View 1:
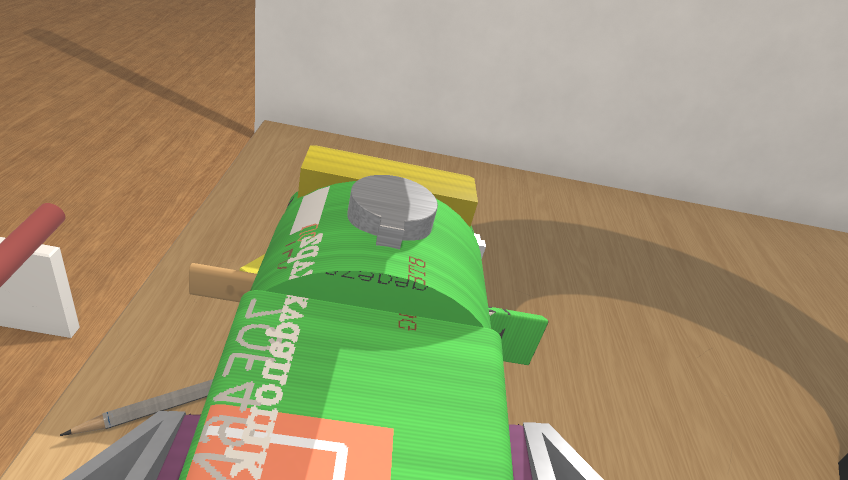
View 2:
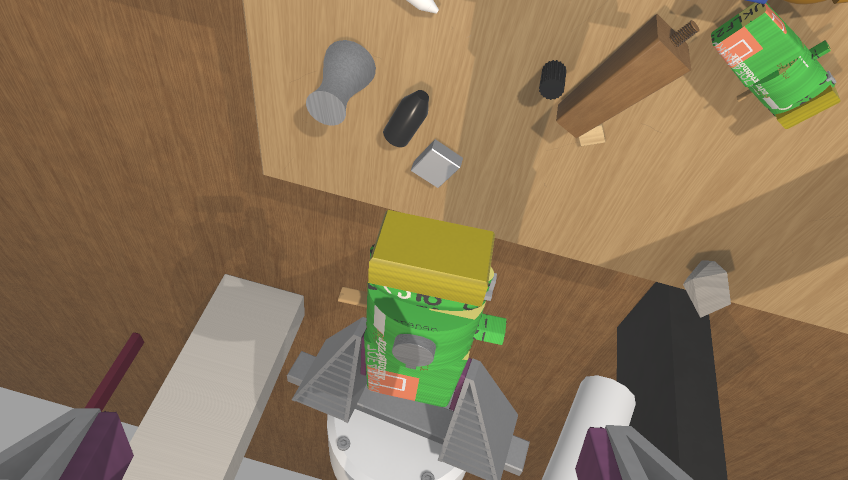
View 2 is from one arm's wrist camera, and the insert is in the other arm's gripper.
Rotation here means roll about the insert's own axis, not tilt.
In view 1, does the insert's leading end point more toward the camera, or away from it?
Away

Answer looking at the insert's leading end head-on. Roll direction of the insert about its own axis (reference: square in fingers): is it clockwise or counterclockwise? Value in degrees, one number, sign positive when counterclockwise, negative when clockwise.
10

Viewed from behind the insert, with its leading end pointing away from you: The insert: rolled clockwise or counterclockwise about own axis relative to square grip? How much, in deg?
Clockwise, 10°
